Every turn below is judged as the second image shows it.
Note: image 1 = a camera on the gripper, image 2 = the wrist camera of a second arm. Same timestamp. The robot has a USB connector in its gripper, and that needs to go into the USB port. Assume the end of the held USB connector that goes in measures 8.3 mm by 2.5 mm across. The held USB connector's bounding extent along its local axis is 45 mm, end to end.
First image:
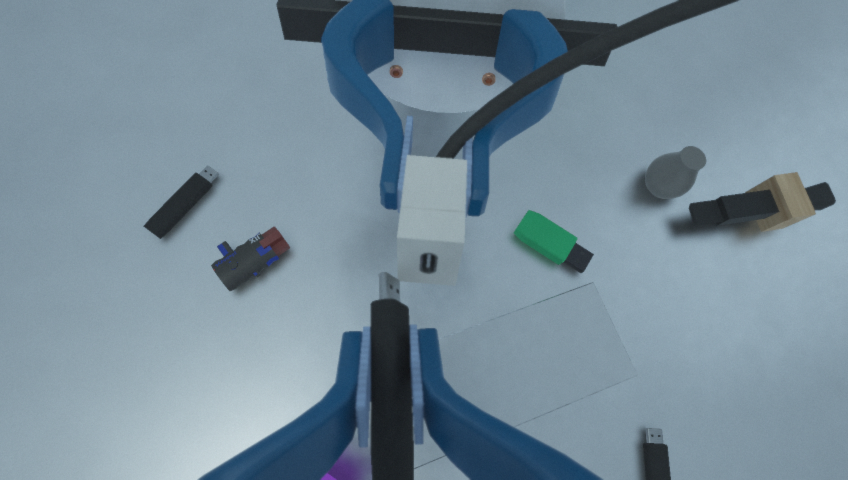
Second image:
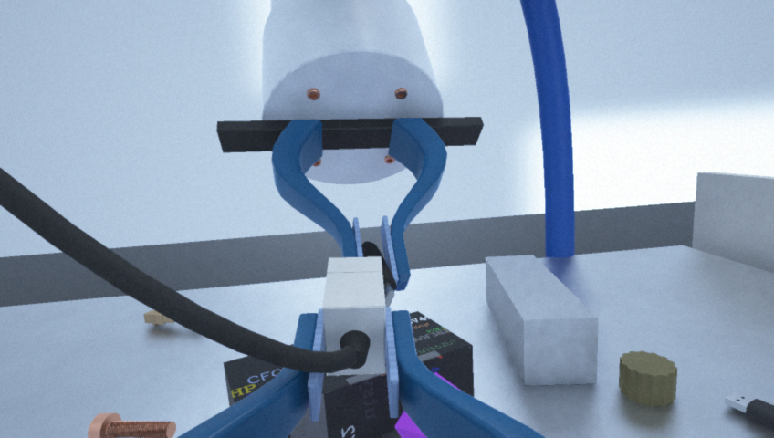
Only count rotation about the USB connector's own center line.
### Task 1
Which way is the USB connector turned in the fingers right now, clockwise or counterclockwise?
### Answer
clockwise
